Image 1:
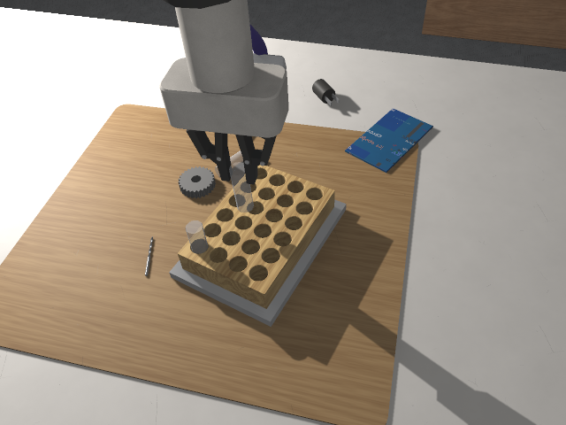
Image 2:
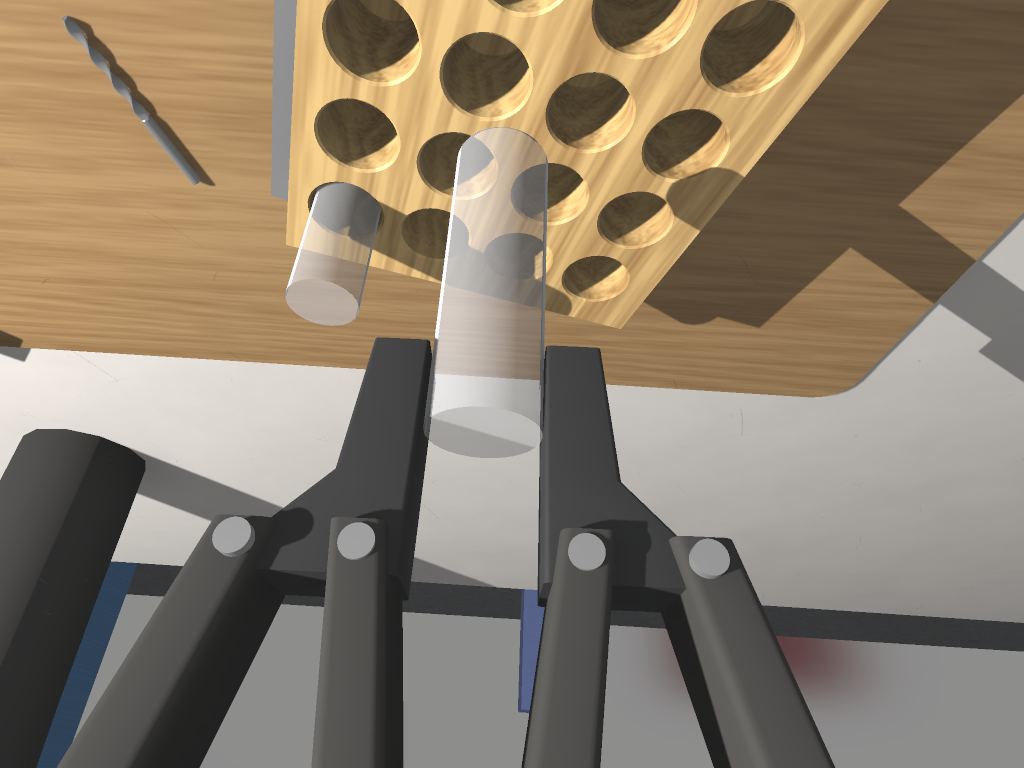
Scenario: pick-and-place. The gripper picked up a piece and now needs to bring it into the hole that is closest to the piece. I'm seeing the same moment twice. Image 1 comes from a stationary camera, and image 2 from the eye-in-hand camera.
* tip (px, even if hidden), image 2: (502, 162)
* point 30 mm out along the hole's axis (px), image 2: (477, 167)

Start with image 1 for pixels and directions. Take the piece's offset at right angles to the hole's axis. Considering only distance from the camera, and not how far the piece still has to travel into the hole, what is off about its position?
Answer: It is too close to the camera

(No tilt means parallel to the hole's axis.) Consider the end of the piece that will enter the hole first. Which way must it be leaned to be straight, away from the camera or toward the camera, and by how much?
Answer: Toward the camera, 2°

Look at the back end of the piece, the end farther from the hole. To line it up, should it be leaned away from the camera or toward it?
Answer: Away
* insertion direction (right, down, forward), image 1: [0.05, 0.66, 0.75]

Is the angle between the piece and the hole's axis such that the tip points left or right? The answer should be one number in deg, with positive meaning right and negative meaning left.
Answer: +1
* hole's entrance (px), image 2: (486, 79)
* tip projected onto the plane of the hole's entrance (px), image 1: (248, 223)
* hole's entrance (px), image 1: (243, 222)
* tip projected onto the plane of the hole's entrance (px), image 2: (508, 81)
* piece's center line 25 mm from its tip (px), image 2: (495, 258)
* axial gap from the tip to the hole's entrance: 2.79 cm
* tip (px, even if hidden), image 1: (245, 206)
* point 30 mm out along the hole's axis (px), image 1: (240, 204)
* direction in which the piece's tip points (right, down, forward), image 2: [0.04, -0.87, 0.50]
